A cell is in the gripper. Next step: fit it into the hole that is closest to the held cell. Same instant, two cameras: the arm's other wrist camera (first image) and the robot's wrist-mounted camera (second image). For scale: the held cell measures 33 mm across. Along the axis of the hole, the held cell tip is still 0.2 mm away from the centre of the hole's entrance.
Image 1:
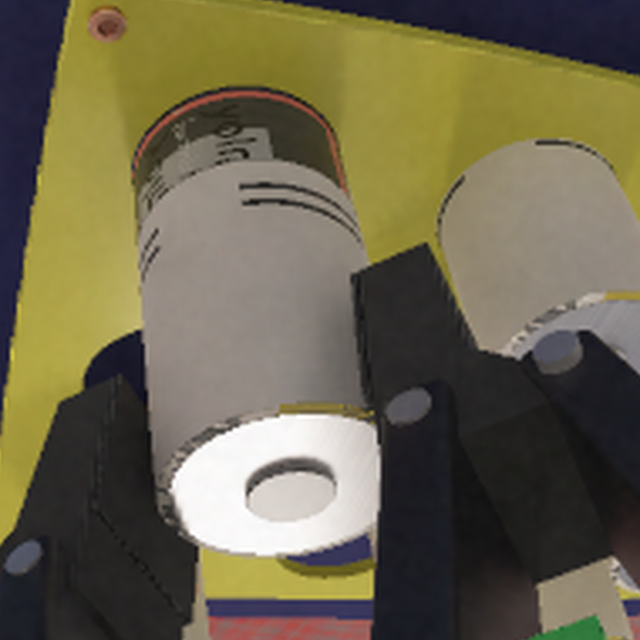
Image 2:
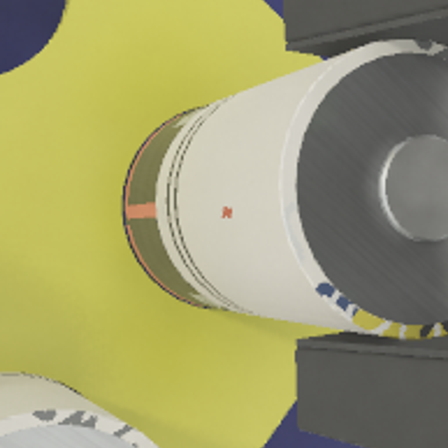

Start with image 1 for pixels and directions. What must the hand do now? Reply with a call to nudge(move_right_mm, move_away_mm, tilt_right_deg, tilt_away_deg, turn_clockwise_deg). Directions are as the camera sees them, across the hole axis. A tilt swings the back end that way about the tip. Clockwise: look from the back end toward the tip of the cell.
nudge(0.0, 0.0, 0, 0, 0)
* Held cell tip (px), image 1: x=237, y=172
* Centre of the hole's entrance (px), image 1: x=236, y=171
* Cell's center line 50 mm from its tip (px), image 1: x=278, y=419
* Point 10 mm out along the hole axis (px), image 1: x=243, y=213
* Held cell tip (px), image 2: x=229, y=207
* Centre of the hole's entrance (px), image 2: x=229, y=207
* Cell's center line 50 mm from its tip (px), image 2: x=375, y=193
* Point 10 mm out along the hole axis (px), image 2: x=251, y=205
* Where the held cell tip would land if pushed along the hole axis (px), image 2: x=229, y=207
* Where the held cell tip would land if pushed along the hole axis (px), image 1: x=236, y=171
